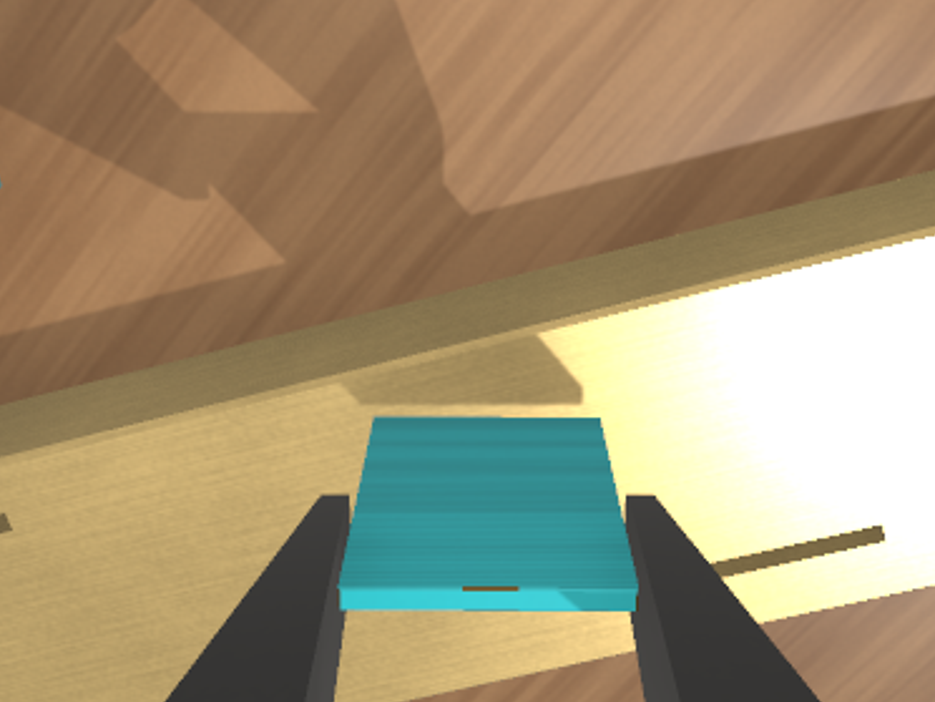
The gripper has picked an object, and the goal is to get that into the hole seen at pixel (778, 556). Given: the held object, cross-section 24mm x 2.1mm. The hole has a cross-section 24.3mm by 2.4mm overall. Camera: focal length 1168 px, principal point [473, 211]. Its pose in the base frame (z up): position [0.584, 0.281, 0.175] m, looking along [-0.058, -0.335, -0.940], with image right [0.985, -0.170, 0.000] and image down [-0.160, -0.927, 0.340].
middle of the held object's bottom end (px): [486, 425]
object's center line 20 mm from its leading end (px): [487, 522]
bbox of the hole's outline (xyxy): [672, 524, 885, 588]
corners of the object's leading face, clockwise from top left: [373, 415], [600, 416], [599, 434], [374, 433]
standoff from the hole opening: 3.2 mm
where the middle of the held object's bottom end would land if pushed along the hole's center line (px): [486, 410]
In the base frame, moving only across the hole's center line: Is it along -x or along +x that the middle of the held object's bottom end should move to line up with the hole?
+x
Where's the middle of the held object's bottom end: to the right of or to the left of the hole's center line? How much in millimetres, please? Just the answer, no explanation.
27.9 mm left
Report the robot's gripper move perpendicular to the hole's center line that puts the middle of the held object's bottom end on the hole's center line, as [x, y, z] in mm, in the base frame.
[29.7, -24.4, 0.0]
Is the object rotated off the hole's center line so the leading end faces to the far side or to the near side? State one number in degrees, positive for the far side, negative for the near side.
5
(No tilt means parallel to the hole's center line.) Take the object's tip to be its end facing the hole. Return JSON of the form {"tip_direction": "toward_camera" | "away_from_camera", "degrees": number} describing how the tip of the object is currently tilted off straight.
{"tip_direction": "away_from_camera", "degrees": 5}
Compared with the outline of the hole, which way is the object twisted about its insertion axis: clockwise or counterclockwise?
It's twisted clockwise.
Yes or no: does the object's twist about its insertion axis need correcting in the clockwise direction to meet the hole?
No
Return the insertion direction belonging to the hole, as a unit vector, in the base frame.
[0.00, 0.00, -1.00]
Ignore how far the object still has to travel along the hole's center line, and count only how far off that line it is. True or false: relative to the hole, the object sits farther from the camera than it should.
False
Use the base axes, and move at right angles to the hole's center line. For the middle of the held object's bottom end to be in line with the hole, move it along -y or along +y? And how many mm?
24.4 mm -y
